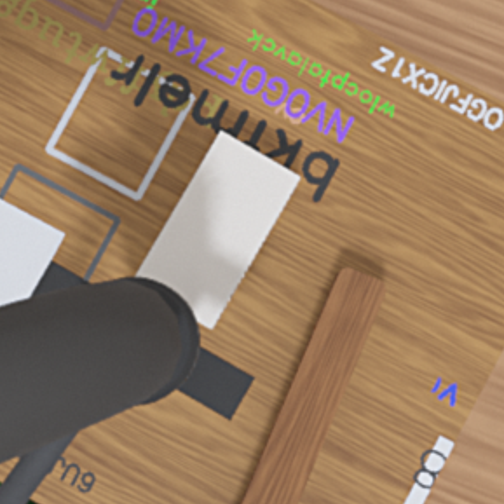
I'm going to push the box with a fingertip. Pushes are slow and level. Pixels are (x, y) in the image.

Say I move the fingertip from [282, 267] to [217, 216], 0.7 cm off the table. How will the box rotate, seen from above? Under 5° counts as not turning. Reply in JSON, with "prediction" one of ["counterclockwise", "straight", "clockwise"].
{"prediction": "counterclockwise"}

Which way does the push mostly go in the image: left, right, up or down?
left
